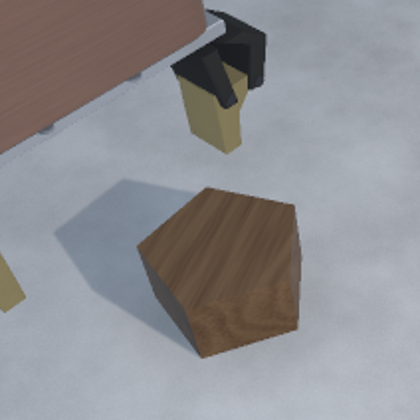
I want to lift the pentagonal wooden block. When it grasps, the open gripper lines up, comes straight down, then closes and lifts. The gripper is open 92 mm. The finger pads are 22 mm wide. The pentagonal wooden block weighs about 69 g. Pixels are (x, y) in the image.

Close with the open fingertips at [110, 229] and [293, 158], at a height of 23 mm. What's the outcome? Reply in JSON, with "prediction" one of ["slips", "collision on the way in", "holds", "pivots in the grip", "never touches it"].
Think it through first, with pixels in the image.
Way in: clear.
The fingers overlap it by 13 mm from their tips.
They meet a corner or a slope.
That's too steep for friction to hold.
Answer: {"prediction": "slips"}
